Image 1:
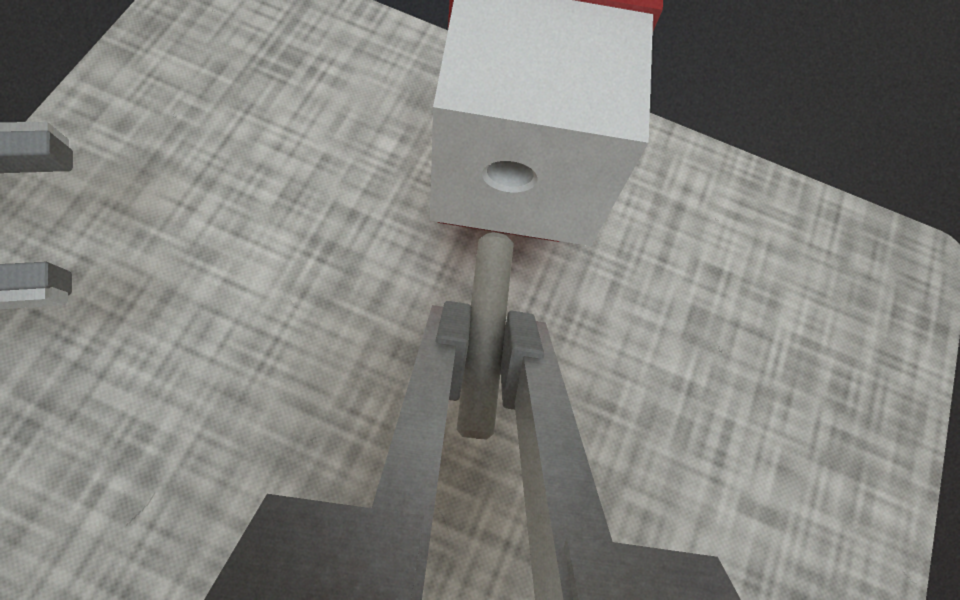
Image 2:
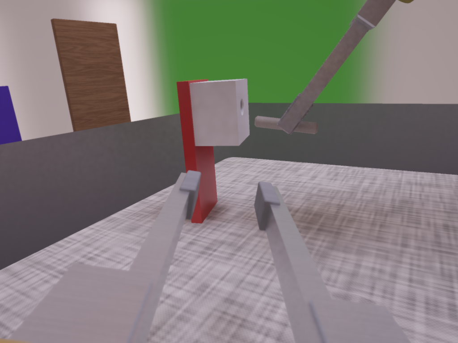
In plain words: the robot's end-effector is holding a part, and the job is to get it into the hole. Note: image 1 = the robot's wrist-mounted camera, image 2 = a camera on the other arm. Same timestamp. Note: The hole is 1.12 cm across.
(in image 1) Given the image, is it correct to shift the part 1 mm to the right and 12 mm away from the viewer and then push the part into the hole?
No. That move goes the wrong way. Swing the part's tail end 9° toward the viewer, pivoting on its leading end. Shift the part 1 mm to the right and 12 mm toward the viewer. Then guide it straight in.
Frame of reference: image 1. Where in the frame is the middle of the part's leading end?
(496, 236)
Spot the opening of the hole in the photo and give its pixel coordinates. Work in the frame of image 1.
(509, 177)
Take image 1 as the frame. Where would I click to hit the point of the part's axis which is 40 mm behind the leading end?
(478, 398)
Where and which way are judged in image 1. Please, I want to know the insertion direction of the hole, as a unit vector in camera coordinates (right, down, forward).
[0.13, -0.91, 0.38]
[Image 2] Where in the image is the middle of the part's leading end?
(255, 121)
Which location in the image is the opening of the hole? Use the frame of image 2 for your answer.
(242, 107)
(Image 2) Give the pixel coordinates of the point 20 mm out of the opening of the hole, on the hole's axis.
(267, 106)
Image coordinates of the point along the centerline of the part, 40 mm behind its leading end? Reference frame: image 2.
(305, 127)
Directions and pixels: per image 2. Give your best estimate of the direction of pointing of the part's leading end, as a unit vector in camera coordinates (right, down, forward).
[-0.97, -0.15, 0.18]
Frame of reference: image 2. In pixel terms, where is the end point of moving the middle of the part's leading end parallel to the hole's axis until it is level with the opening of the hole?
(242, 121)
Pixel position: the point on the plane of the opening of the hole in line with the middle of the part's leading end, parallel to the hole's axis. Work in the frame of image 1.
(501, 201)
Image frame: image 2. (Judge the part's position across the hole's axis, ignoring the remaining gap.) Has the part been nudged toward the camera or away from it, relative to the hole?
Away from it
